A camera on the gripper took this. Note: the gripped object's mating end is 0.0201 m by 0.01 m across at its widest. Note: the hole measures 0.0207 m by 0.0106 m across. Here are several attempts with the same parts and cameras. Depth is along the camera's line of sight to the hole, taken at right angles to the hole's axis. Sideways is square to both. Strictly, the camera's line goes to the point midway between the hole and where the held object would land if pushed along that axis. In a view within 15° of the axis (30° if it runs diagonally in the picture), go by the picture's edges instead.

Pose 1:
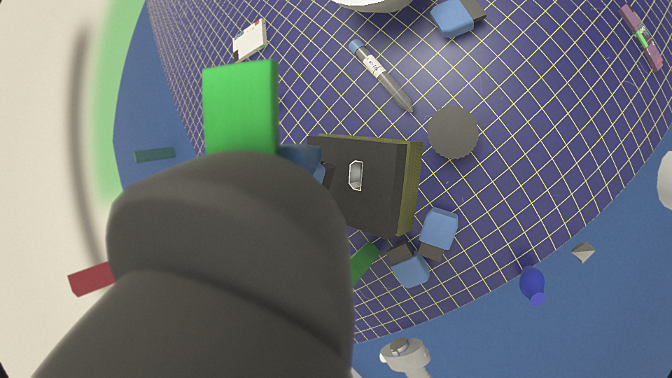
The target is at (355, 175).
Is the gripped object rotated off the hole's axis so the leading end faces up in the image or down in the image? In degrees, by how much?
4 deg up
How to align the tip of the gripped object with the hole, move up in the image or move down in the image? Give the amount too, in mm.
3.5 mm down
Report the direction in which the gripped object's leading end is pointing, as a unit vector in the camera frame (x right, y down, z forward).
[0.66, -0.21, 0.72]

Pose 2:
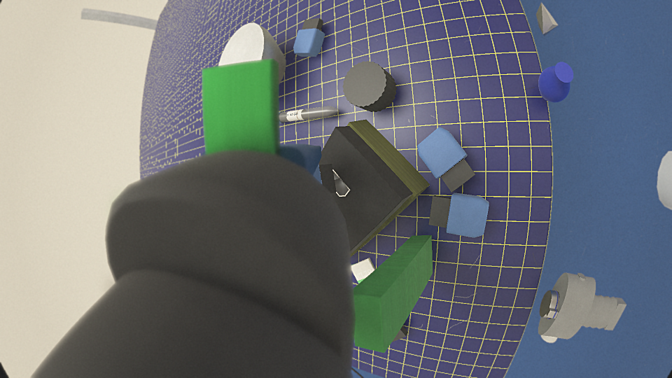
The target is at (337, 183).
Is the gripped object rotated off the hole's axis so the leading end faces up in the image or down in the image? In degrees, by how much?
7 deg down
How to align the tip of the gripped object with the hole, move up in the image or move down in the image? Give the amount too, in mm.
5.1 mm down
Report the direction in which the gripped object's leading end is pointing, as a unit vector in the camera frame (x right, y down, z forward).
[0.74, -0.11, 0.66]

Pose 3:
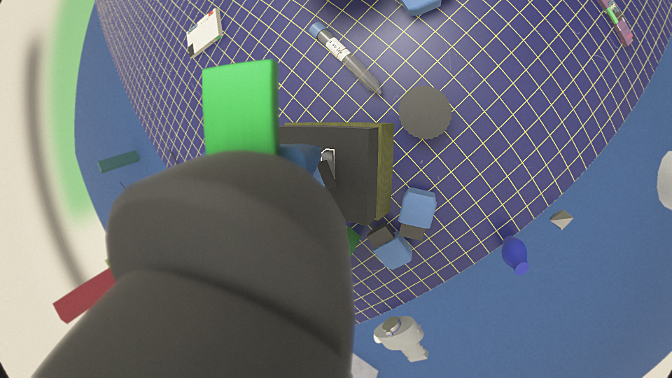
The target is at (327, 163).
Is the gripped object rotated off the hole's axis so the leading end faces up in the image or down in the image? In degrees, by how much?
5 deg down
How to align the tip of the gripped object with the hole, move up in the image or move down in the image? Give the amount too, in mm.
7.8 mm up
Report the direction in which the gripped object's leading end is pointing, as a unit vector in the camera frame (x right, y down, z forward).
[0.66, -0.21, 0.72]

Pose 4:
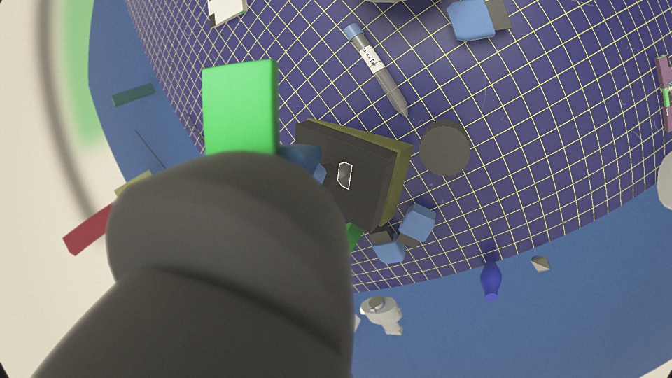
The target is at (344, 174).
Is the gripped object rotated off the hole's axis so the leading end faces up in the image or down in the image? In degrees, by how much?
10 deg down
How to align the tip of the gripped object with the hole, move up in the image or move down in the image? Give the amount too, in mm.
5.8 mm down
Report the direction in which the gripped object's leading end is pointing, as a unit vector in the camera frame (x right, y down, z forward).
[0.66, -0.21, 0.72]

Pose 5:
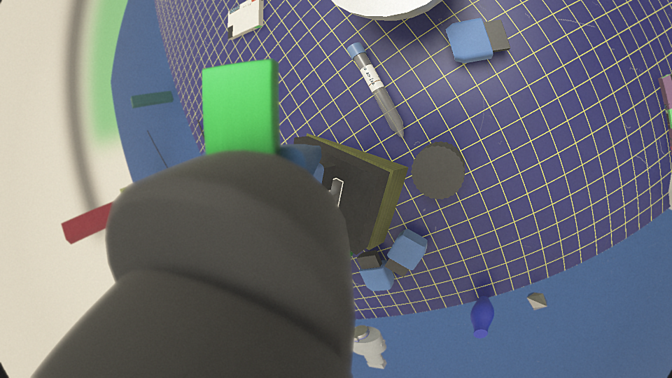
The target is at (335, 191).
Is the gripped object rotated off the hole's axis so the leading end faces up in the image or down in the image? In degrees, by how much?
0 deg
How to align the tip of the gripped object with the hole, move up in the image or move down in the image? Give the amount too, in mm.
13.3 mm down
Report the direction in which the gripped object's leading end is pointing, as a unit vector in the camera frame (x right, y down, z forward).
[0.70, -0.23, 0.67]

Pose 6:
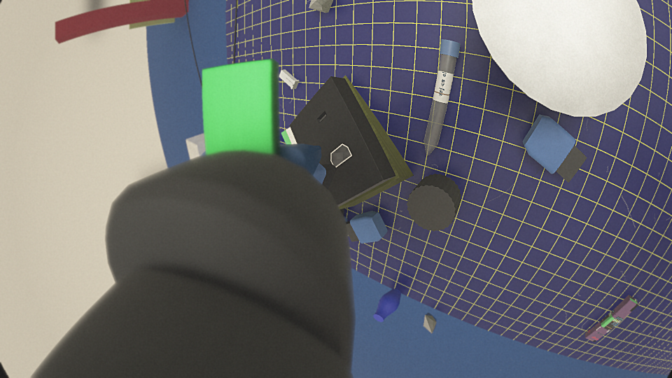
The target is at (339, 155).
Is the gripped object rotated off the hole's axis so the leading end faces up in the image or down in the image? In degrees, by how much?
1 deg up
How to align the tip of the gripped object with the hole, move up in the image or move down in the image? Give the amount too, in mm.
12.7 mm up
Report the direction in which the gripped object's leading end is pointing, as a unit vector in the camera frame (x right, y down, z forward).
[0.66, -0.21, 0.72]

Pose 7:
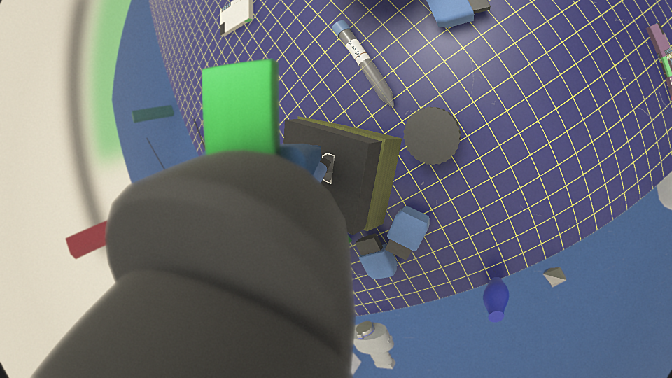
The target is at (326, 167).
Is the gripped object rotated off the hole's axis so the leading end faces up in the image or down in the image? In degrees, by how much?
14 deg up
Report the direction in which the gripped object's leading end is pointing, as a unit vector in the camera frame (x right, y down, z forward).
[0.38, -0.40, 0.83]

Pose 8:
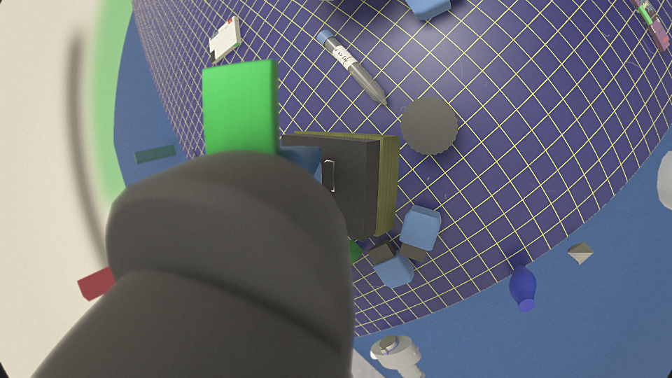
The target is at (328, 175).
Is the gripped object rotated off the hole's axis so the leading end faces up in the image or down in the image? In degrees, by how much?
0 deg
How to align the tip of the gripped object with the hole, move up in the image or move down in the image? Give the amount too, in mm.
0.0 mm
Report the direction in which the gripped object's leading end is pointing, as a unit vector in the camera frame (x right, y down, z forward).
[0.66, -0.21, 0.72]
